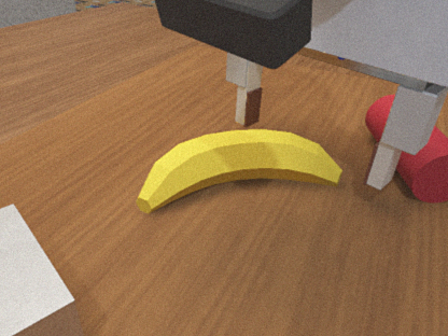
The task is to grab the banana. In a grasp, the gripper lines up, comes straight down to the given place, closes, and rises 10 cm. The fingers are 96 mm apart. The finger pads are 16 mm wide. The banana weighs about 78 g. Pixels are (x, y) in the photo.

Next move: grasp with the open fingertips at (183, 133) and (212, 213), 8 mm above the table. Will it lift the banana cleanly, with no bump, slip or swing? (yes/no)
yes
